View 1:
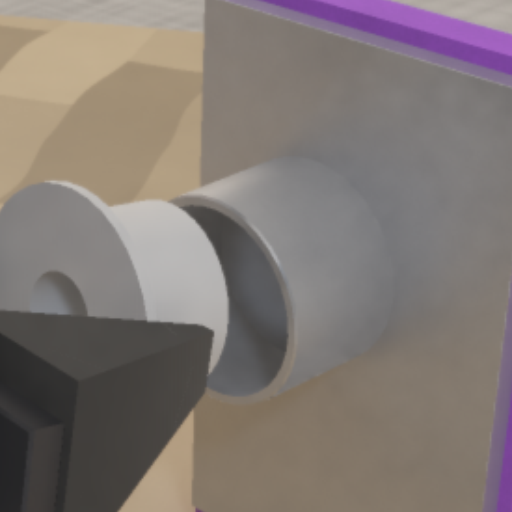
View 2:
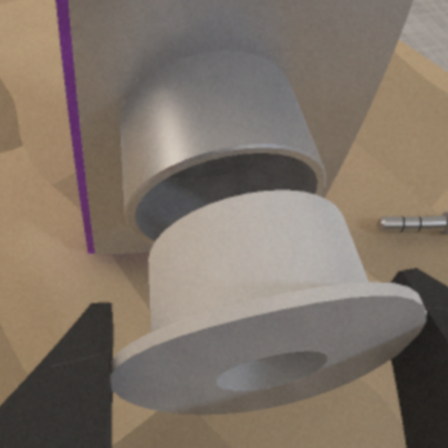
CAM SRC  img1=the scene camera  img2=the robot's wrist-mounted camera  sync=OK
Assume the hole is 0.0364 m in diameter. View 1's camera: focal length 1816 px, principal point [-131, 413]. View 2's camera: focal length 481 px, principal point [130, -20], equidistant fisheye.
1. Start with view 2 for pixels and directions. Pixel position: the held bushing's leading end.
[249, 254]

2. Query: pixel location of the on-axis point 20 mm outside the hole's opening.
[247, 301]

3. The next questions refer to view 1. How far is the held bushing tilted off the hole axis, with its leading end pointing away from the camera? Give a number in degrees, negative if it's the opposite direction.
3

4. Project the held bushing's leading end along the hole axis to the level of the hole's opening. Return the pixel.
[215, 273]

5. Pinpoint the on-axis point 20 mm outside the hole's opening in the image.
[130, 338]

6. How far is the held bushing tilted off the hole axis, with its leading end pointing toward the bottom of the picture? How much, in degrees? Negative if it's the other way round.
9

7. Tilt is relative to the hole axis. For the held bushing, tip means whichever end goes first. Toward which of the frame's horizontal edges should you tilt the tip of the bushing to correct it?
Toward the top edge

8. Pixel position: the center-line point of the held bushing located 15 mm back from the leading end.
[93, 310]

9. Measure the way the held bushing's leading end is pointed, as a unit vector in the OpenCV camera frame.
[0.84, -0.19, 0.50]

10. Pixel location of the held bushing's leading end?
[160, 296]

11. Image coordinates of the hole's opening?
[213, 302]

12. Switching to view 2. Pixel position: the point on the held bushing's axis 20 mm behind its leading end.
[269, 358]

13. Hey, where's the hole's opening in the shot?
[228, 208]

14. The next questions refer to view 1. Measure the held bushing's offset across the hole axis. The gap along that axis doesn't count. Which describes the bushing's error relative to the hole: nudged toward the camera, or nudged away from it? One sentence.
It's nudged toward the camera.

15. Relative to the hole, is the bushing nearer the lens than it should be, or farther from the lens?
Nearer

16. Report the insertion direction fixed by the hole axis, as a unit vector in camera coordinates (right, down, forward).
[0.81, -0.34, 0.47]

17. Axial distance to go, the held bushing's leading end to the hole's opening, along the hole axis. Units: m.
0.0132 m

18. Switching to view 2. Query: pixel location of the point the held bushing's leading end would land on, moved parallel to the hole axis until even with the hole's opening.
[234, 192]

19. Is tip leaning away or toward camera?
away

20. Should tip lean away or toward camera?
toward
